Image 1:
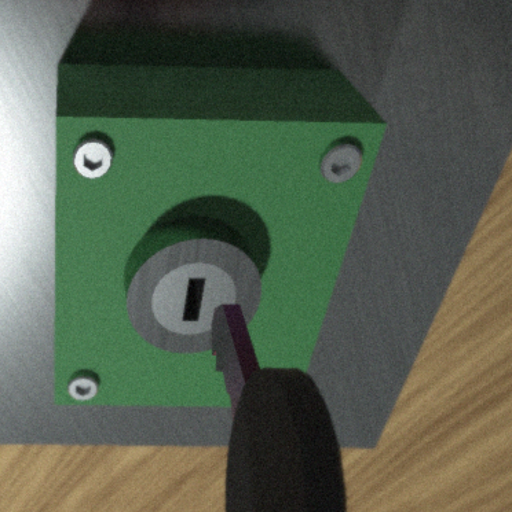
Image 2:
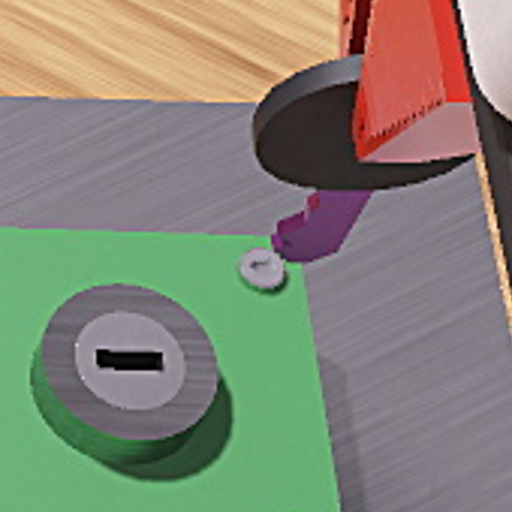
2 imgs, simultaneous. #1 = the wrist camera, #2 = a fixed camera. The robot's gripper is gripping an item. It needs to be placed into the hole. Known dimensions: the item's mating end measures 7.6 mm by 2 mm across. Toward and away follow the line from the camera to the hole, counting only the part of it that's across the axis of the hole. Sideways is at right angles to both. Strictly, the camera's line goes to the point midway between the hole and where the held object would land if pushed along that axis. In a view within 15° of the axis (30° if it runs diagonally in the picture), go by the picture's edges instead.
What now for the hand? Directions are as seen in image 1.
Move the item 3.1 mm left and 13.9 mm away from the camera. Then push it straight in.
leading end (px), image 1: (221, 316)
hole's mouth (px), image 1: (193, 300)
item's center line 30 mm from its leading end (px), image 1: (273, 503)
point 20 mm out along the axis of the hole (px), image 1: (212, 378)
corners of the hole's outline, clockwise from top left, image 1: (188, 277), (205, 277), (198, 321), (181, 321)
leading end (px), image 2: (296, 255)
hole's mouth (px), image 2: (129, 360)
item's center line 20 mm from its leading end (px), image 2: (344, 171)
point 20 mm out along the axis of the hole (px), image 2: (166, 286)
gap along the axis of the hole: 25.3 mm
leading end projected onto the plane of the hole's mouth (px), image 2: (241, 350)
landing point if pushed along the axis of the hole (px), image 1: (194, 218)
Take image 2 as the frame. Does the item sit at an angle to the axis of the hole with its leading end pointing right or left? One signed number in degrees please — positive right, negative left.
0
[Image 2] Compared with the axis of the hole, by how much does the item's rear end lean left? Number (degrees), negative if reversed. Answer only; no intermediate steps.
0
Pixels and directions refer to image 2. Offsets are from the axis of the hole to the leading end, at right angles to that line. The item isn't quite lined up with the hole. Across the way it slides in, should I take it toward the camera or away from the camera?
toward
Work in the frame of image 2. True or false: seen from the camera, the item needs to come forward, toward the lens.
True
